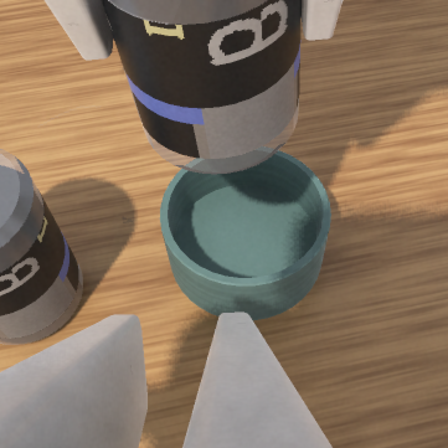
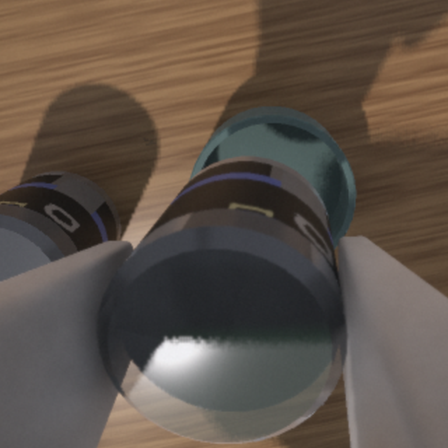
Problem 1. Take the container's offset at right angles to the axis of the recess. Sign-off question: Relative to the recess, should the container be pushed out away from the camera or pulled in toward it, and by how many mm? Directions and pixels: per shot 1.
In toward the camera, 2 mm
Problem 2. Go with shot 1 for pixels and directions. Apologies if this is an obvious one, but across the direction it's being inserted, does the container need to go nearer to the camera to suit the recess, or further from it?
nearer
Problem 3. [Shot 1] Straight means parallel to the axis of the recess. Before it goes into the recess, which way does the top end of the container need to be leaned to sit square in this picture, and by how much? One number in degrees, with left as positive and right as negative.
-3°
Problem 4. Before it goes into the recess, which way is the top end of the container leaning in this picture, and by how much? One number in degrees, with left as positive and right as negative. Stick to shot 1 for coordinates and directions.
3°
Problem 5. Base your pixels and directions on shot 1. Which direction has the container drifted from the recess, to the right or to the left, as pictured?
It has drifted to the left.
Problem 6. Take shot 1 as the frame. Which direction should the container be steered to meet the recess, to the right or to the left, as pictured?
It should be steered to the right.
